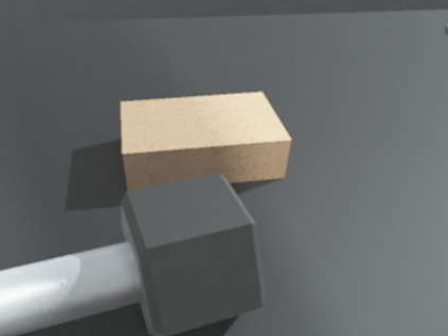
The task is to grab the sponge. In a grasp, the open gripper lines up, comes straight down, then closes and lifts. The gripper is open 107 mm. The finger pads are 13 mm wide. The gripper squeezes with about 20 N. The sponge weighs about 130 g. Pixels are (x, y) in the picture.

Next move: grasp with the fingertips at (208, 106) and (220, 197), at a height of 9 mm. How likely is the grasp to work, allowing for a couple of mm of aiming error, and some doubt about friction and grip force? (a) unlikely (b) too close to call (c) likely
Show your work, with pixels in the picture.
Way in: clear.
The fingers overlap it by 18 mm from their tips.
Width at the pads: 63 mm
Once gripped, the pads press on it about 5° from head-on.
Weight: about 130 g
Center of mass: (199, 138), 9 mm horizontally from the middle of where it's gripped
The pads can hold that.
Answer: c
